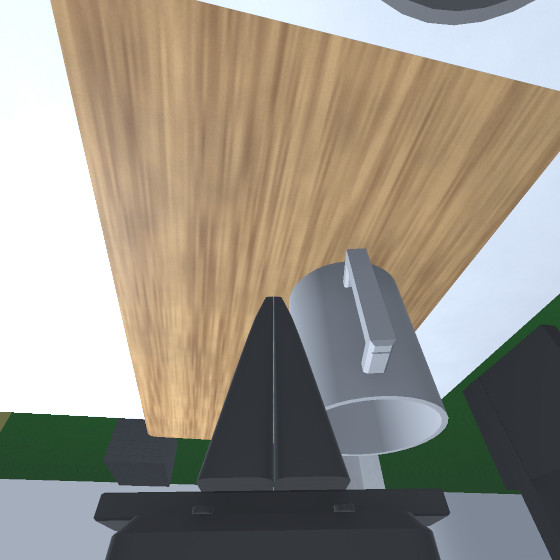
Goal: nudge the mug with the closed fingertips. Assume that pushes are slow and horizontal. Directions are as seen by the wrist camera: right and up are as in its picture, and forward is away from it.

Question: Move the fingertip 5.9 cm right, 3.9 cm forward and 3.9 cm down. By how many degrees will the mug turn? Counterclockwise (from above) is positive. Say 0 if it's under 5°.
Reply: -19
